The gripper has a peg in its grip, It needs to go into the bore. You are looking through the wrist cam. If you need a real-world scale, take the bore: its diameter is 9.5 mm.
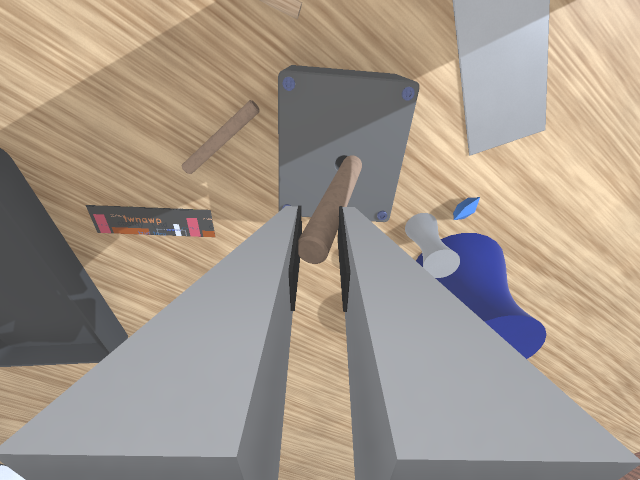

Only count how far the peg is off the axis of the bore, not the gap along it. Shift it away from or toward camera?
Away

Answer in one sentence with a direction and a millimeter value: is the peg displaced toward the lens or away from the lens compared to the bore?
It is displaced 9.6 mm toward the lens.

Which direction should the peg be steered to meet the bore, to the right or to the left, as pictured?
It should be steered to the left.

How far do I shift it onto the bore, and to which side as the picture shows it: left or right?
4.3 mm to the left

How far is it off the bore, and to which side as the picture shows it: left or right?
4.3 mm to the right

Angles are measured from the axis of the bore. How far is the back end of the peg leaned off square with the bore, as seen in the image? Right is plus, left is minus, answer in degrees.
-13°

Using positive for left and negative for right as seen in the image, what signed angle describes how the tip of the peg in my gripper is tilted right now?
-13°
